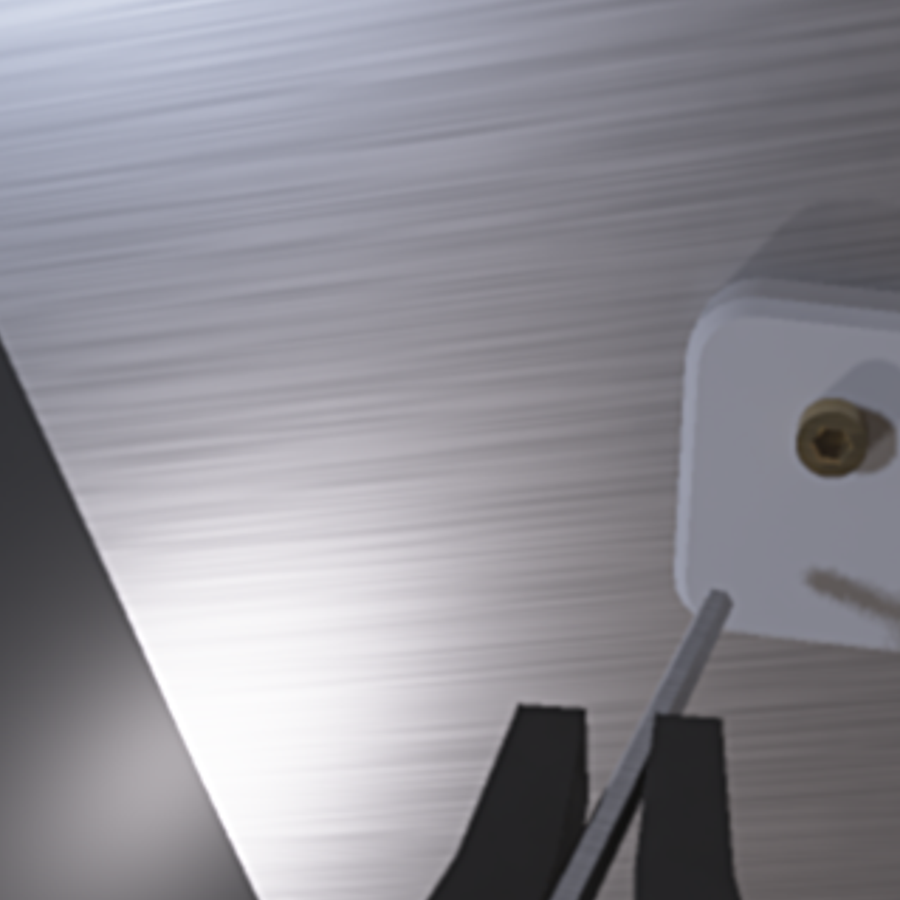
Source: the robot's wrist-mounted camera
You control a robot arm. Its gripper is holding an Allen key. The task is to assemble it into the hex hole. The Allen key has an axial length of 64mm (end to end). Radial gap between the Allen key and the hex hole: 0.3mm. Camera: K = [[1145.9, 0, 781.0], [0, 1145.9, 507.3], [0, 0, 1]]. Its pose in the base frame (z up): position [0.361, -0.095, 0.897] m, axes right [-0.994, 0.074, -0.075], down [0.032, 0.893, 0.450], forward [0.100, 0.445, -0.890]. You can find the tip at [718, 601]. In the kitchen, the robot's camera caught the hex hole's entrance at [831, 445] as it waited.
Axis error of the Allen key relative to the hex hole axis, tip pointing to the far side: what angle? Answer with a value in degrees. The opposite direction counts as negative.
0.3

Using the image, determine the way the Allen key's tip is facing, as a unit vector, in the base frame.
[-0.12, 0.03, -0.99]

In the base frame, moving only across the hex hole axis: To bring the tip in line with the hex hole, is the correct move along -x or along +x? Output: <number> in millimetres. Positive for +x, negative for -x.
-15

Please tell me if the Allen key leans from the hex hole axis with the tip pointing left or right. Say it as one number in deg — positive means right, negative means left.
7.1

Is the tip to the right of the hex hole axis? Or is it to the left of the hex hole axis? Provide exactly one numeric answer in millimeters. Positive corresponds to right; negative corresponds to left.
-11

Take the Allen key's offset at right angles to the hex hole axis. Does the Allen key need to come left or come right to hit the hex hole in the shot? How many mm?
Right, 11 mm

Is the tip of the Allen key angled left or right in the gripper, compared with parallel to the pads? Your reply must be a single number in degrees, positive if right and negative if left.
11.4

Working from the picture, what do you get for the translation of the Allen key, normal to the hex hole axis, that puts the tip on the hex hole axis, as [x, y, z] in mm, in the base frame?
[-14.9, -16.6, 0.0]

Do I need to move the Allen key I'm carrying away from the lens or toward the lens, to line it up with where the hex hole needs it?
I need to move it toward the lens.

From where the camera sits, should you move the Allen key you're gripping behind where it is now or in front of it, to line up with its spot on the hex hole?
In front

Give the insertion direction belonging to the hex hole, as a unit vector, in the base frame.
[0.00, 0.00, -1.00]

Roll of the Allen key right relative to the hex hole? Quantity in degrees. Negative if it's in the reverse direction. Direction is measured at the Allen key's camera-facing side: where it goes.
0.0

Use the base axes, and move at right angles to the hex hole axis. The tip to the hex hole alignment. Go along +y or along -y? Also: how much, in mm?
17 mm -y
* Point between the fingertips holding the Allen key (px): [620, 759]
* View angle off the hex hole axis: 23.7°
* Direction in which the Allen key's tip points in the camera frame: [0.19, -0.42, 0.89]
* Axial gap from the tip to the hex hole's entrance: 10 mm
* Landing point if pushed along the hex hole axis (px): [728, 562]
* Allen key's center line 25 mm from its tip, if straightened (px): [690, 722]
